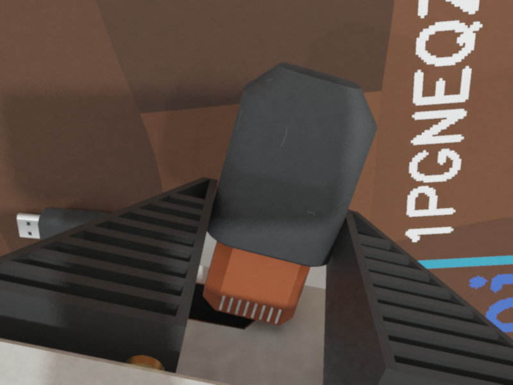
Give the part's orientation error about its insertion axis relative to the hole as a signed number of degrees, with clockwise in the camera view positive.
2°
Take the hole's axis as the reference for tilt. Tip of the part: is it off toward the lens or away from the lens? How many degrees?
Toward the lens, 13°
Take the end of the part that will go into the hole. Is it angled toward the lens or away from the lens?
Toward the lens
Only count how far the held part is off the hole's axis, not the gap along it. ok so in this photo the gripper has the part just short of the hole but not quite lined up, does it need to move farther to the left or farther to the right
farther to the left
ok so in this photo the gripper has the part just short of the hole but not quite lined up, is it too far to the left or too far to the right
too far to the right
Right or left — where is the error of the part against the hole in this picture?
Right
